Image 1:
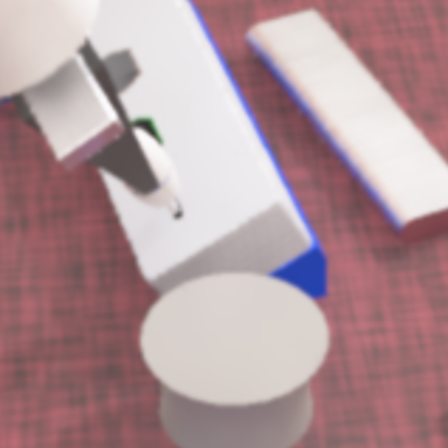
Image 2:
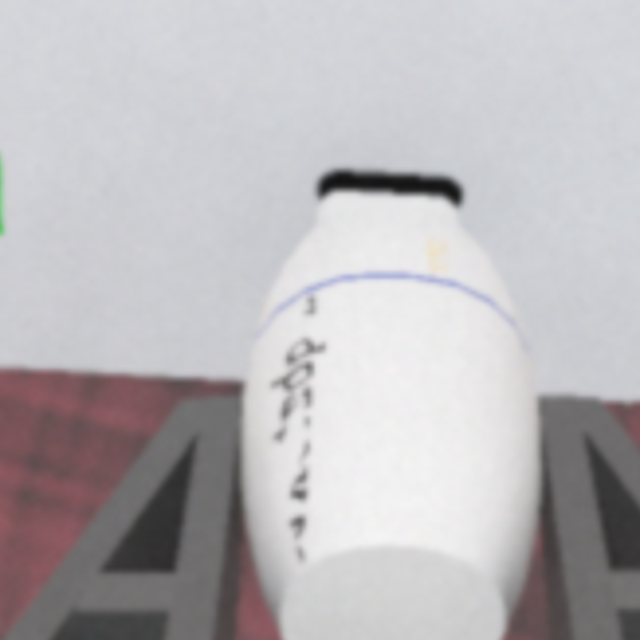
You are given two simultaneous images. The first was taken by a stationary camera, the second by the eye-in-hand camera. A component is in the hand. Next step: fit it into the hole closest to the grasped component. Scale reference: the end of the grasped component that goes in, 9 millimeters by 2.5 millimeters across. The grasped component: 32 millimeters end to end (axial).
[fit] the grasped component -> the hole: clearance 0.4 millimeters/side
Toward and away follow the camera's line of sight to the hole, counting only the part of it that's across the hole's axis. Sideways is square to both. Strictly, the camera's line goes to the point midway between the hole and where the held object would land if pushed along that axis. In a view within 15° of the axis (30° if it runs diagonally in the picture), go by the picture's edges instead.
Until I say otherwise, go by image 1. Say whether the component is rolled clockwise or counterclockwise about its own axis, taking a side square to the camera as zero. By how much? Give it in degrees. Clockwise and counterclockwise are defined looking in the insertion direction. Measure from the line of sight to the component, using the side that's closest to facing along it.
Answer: Unclear from this view: somewhere between 26 degrees clockwise and 8 degrees counterclockwise. I'd look again from closer, or from another side.
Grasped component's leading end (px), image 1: [172, 204]
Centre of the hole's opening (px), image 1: [175, 208]
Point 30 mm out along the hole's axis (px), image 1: [127, 149]
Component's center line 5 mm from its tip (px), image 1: [164, 195]
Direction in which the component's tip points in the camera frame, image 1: [0.41, 0.56, 0.72]
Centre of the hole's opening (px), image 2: [389, 192]
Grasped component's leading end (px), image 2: [387, 210]
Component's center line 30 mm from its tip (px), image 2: [392, 589]
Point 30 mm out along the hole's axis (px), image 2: [394, 559]
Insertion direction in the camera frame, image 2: [0.01, -0.45, 0.89]
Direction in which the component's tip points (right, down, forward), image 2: [0.01, -0.45, 0.89]
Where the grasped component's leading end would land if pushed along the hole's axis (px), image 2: [387, 192]
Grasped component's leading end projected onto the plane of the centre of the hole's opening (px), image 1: [175, 208]
